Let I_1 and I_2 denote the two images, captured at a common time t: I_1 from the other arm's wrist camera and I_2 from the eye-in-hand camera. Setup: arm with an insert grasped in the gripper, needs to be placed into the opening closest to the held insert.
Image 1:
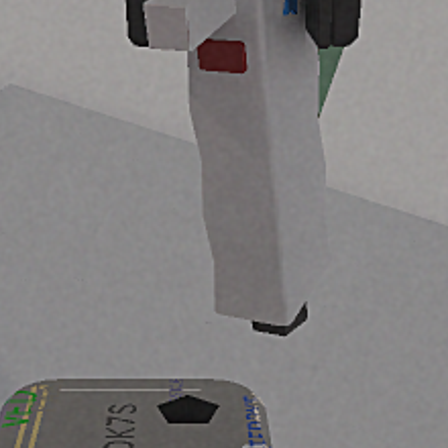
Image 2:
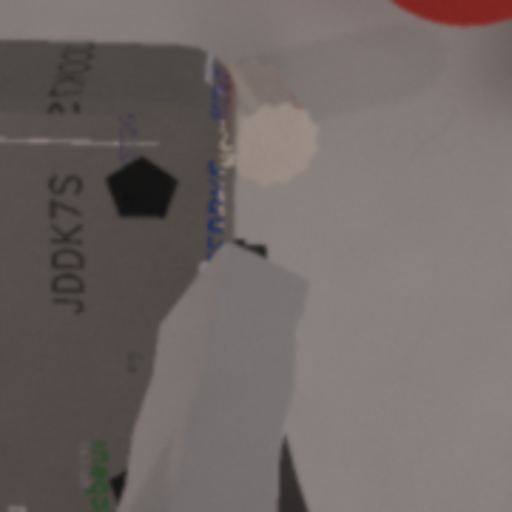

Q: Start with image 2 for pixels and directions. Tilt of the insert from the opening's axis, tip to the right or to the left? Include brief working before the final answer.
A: Tip at (241, 268)
20 mm back along its center line: (208, 431)
If it were straight, that would be at (237, 394)
The difference has a component of 24.2 px to the left
At about 11.69 px/mm, that's 24.2 / 11.69 = 2.1 mm
Its back end leans asin(2.1 / 20) = 6° that way, so its tip points to the right
Final answer: right

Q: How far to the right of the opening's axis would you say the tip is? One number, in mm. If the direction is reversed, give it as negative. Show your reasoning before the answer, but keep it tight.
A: Tip at (241, 268), opening at (142, 190)
Gap along the axis ≈ 12.4 mm
Pushed straight in, it lands at (243, 205)
Its miss has a component of 102.1 px to the right
Scale that way ≈ 9.58 px/mm
Offset = 102.1 / 9.58 = 10.7 mm
Final answer: 10.7

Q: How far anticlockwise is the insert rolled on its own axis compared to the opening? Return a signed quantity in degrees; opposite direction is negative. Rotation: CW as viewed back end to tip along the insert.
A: -27

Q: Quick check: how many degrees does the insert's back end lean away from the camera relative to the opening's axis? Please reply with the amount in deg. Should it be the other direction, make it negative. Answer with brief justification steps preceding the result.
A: If it were straight, the insert would be seen about 32° from end-on
It's seen about 45° from end-on
Its back end leans 45 - 32 = 13° further from the camera, so its tip points nearer to the camera
Final answer: 13
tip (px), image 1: (278, 320)
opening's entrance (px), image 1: (188, 410)
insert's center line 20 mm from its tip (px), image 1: (264, 171)
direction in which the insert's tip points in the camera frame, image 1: [0.12, 0.88, 0.46]
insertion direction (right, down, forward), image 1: [0.00, 0.97, 0.26]
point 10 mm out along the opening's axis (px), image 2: (134, 239)
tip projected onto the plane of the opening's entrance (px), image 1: (275, 415)
